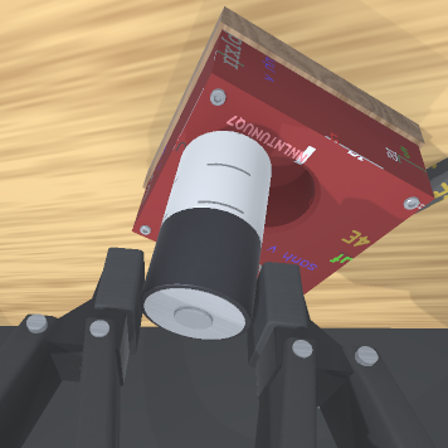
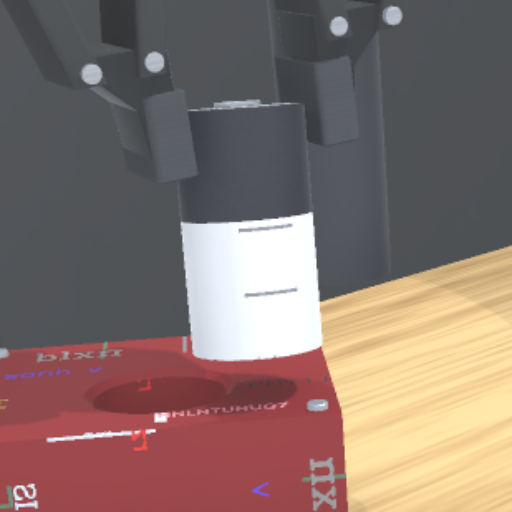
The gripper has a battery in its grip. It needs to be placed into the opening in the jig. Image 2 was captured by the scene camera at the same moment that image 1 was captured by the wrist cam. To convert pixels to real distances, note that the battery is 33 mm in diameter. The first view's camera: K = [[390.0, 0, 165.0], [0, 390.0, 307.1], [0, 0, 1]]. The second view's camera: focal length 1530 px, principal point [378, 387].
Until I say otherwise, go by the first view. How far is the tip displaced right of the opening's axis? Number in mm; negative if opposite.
-18
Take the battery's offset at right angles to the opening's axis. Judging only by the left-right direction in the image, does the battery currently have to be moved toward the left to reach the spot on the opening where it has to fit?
No
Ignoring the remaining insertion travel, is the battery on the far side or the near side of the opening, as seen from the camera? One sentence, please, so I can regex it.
It is on the near side.
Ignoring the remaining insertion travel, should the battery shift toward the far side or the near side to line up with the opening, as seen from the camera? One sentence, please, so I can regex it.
It should shift toward the far side.
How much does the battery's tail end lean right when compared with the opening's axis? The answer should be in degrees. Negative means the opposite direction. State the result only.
-3
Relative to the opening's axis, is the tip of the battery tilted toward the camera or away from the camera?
toward
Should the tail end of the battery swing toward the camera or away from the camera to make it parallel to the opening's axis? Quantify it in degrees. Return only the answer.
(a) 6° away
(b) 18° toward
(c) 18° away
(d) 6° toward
d
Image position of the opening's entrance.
[269, 198]
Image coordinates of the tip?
[224, 170]
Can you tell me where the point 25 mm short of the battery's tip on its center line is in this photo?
[213, 222]
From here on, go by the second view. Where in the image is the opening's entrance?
[159, 389]
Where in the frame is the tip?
[258, 349]
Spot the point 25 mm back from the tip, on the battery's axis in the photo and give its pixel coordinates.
[249, 251]
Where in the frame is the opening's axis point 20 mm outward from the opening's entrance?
[152, 315]
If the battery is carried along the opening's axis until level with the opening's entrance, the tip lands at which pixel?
[261, 392]
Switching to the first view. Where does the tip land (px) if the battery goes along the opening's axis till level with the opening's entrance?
[227, 151]
